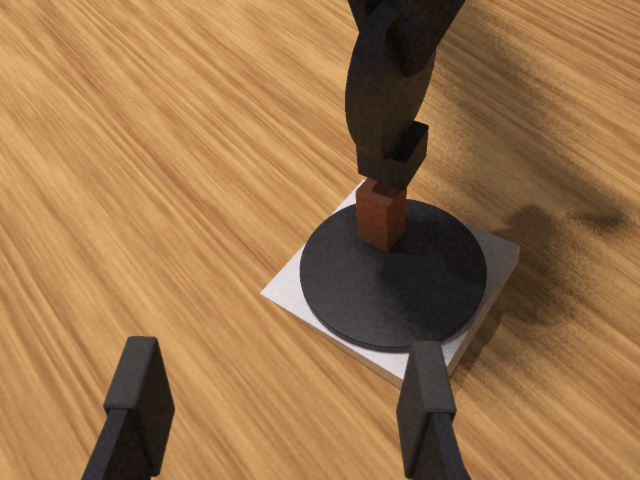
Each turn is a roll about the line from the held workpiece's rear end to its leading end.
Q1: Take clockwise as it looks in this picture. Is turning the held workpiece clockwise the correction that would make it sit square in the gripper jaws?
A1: Yes

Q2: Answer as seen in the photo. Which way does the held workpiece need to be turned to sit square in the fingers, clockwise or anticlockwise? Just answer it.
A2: Clockwise

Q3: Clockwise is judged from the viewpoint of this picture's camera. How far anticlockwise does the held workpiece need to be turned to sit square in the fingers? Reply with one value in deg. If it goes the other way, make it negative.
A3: -22
